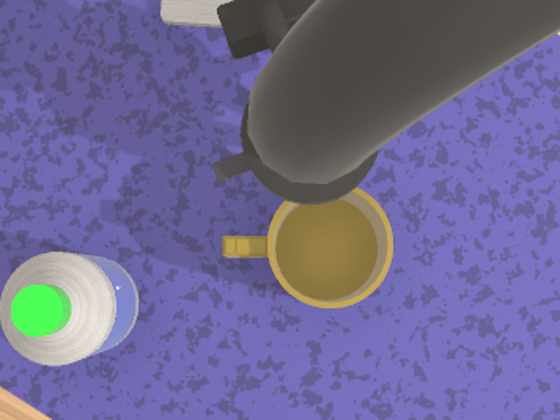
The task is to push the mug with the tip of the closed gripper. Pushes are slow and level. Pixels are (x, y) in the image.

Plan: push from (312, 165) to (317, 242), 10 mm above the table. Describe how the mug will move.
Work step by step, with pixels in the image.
In the image, it goes mostly down.
The center of mass is at (318, 247).
The push's line passes through the center of mass.
Pushing down, through the center of mass, slides it with almost no turn.
Answer: It slides along with almost no turn.
